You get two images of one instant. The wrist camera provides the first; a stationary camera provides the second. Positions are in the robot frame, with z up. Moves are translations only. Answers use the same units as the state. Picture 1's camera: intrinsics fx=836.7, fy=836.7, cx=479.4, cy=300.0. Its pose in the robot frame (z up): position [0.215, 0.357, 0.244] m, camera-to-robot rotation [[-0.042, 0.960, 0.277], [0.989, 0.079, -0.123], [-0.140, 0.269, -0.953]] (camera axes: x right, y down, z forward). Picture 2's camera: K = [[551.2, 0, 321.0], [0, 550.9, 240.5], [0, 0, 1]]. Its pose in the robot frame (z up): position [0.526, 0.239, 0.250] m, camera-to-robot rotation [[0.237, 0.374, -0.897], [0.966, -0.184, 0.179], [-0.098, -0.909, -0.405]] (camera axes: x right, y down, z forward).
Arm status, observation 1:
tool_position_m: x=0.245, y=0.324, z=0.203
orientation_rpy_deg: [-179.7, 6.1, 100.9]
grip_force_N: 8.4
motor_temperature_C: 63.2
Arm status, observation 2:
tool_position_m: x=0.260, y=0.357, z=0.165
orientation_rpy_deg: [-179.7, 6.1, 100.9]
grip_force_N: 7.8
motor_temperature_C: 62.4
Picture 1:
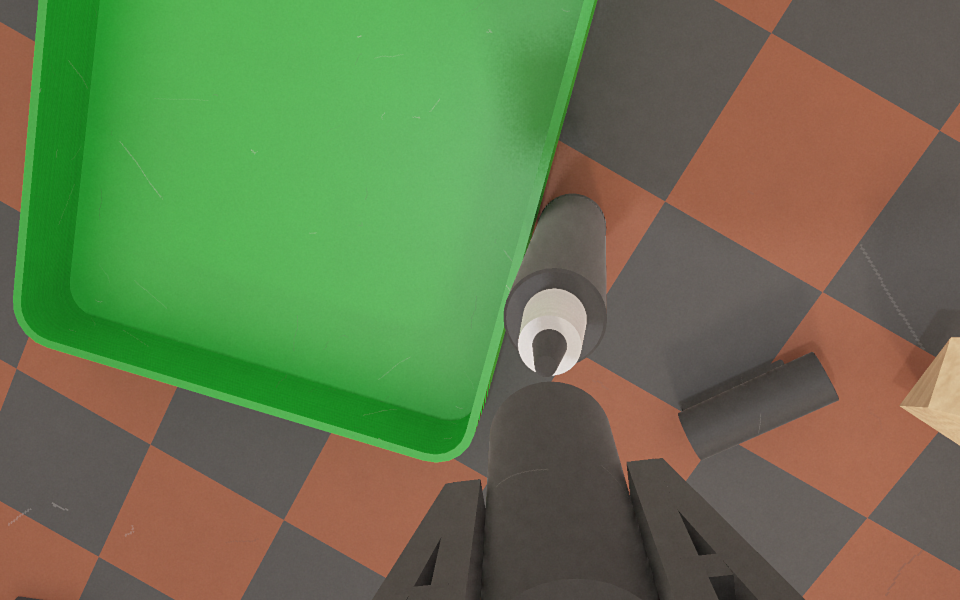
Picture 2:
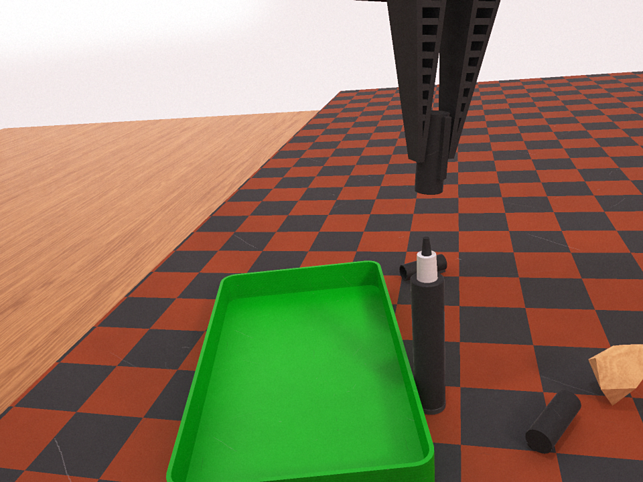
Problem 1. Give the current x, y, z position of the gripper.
x=0.260, y=0.357, z=0.165
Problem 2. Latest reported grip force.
7.8 N
